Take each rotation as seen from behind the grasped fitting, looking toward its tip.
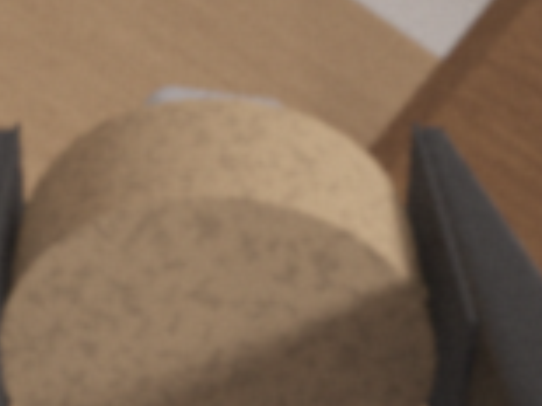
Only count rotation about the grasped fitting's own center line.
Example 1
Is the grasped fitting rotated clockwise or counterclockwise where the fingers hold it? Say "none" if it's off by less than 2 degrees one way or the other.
Clockwise
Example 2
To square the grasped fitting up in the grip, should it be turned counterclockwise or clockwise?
Counterclockwise
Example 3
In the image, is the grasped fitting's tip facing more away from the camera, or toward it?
Away
